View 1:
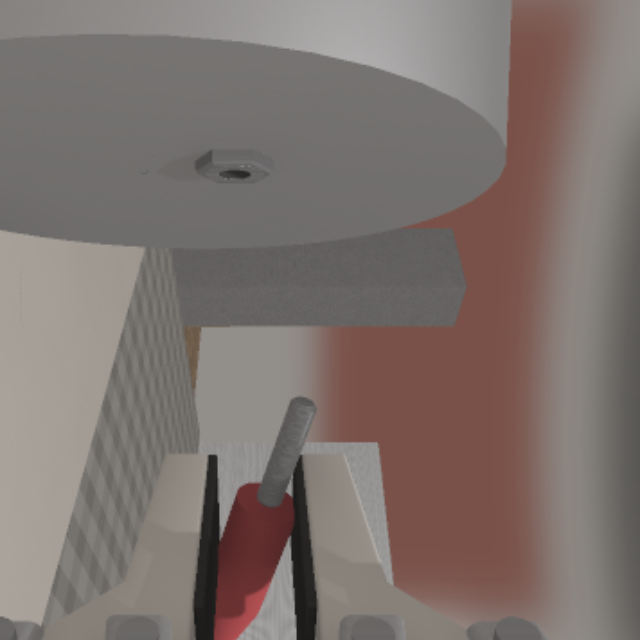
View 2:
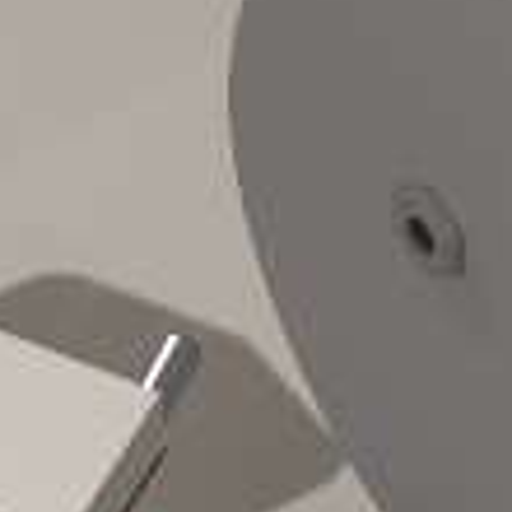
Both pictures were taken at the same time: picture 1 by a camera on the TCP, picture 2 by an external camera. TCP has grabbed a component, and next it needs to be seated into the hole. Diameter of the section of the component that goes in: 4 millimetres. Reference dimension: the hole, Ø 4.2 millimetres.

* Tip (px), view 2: (185,340)
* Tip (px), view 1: (305,401)
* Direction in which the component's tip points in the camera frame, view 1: [0.28, -0.84, -0.47]
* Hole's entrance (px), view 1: (234,174)
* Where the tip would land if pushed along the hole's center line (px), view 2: (449,185)
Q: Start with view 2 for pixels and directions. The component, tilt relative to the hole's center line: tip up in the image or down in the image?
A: Up
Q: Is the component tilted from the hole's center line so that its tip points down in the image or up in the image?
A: Up
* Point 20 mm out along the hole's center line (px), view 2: (252,336)
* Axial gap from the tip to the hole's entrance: 29.9 mm
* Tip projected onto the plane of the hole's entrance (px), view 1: (306,183)
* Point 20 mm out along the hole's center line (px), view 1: (235,328)
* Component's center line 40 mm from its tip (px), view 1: (230,604)
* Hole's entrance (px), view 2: (421,236)
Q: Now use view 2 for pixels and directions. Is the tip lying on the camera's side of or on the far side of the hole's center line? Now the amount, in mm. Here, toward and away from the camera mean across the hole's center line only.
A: Camera's side, 10.1 mm
